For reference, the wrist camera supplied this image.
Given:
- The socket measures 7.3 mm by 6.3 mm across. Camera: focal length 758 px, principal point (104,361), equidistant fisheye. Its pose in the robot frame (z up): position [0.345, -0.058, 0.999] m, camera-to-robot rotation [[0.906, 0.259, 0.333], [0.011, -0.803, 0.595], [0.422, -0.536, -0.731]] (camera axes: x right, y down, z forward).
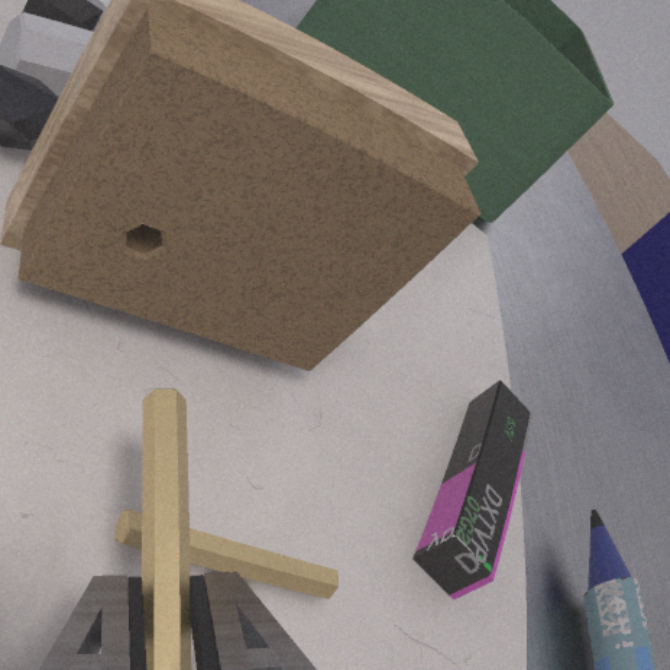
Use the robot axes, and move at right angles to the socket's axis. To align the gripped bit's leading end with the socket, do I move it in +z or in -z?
+z
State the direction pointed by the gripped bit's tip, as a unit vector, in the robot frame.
[0.00, 1.00, 0.05]
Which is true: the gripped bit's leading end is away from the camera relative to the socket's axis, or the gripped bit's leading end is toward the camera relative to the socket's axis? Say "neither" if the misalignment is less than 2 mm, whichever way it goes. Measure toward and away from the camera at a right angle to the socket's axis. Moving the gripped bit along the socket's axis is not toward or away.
Away
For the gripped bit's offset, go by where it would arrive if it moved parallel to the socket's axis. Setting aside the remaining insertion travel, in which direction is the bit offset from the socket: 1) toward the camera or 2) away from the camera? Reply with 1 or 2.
2
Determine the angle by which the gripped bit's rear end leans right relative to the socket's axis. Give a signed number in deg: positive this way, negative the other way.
-1
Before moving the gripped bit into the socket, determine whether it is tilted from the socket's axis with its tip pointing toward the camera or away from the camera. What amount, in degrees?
2° toward
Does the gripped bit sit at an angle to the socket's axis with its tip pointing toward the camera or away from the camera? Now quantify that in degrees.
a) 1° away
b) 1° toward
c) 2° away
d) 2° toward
d
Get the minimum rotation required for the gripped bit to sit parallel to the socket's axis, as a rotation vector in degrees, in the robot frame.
[-3, 0, 0]
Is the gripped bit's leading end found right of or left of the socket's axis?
Right
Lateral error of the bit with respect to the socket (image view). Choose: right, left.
Right
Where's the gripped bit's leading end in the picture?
(164,397)
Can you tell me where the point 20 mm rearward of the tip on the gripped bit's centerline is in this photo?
(165,516)
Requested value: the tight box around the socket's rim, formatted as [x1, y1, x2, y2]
[125, 228, 162, 255]
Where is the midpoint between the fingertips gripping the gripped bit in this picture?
(165,590)
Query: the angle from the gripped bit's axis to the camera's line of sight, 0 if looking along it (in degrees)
59
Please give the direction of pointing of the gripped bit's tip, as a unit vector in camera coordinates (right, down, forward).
[0.03, -0.83, 0.56]
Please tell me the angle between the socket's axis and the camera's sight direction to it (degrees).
44
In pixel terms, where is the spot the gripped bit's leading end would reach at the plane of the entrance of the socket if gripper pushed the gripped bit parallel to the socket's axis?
(158,257)
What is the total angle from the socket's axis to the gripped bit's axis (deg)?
3
